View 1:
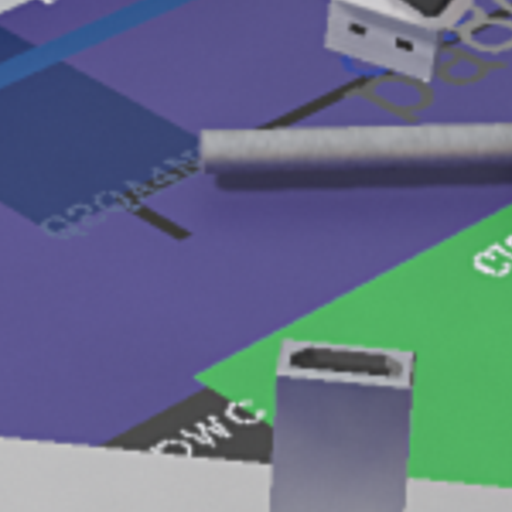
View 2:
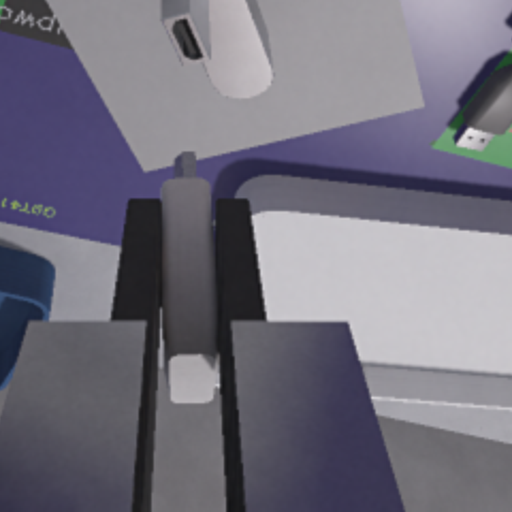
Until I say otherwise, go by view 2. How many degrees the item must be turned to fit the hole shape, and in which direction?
19° counterclockwise
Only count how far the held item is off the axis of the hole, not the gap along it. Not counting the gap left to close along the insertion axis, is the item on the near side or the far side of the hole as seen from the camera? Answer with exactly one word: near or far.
near
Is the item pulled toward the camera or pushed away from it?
pulled
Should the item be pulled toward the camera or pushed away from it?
pushed
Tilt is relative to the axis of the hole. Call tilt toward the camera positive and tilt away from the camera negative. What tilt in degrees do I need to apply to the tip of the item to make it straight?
+4°
